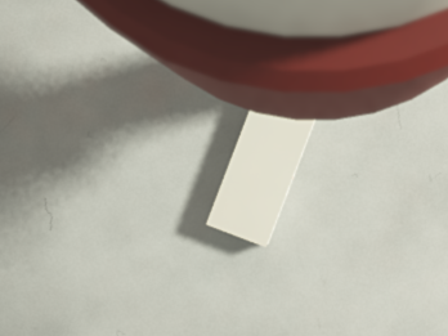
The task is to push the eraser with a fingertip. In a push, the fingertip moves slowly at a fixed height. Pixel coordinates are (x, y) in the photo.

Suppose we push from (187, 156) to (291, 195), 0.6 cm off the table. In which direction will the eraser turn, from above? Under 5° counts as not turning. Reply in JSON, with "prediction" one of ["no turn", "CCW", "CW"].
{"prediction": "CCW"}
